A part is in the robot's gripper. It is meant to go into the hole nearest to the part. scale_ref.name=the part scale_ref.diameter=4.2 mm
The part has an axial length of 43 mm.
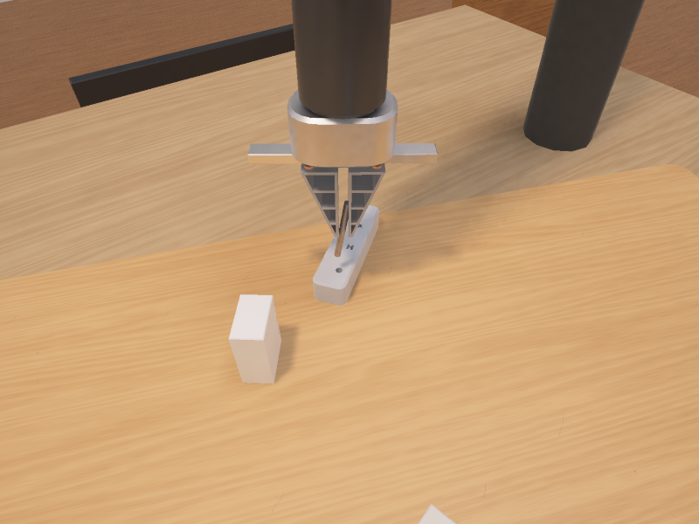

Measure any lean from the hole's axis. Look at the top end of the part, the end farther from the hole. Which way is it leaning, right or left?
Right

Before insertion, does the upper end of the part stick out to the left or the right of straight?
right

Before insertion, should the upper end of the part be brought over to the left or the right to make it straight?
left
